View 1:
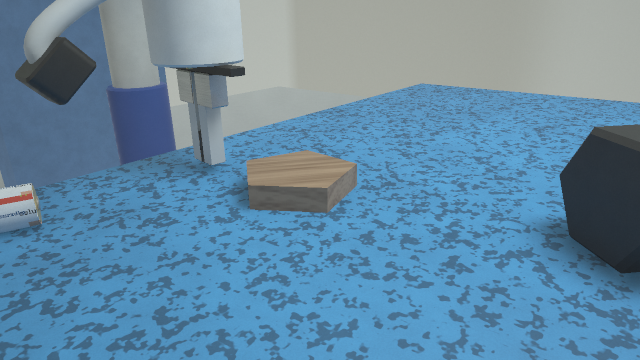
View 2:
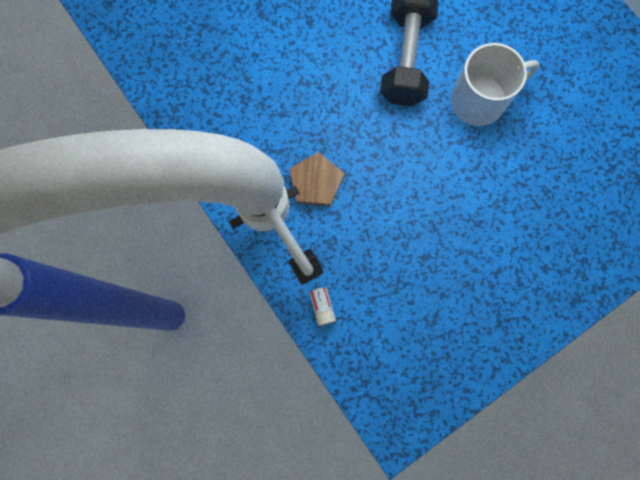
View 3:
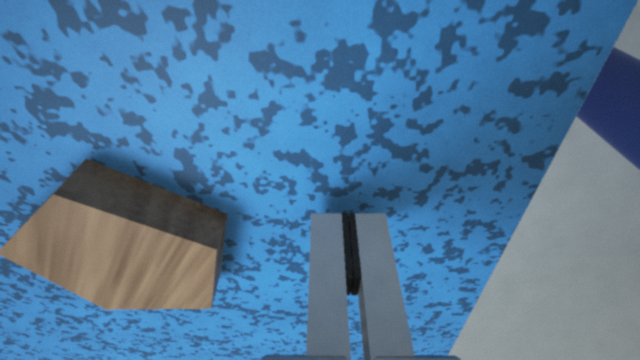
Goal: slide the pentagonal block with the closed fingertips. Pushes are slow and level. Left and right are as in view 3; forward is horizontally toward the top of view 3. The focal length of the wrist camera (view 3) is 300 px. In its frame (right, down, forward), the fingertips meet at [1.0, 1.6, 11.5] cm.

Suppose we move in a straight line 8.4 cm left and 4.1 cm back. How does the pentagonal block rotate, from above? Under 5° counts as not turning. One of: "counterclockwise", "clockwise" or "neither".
clockwise

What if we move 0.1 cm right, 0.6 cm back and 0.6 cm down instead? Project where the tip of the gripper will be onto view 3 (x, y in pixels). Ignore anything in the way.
[348, 221]

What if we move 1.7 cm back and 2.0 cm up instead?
[347, 293]

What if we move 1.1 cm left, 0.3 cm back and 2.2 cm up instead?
[317, 279]

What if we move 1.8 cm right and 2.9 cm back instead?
[383, 263]

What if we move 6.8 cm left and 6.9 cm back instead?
[213, 303]

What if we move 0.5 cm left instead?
[334, 222]
